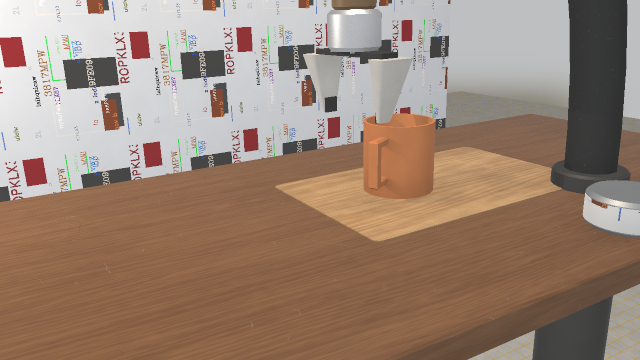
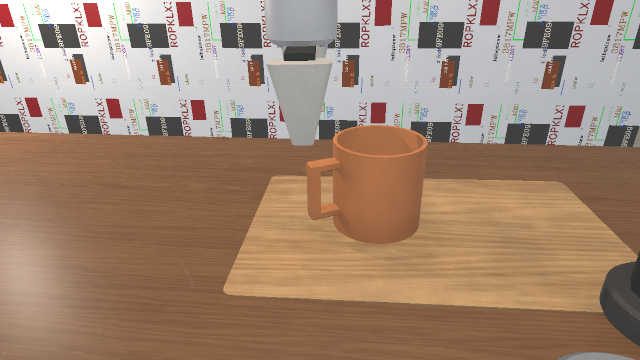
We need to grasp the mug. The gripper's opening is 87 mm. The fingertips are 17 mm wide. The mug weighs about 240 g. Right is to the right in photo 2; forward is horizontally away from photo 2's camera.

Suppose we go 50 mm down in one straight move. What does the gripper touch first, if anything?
Nothing
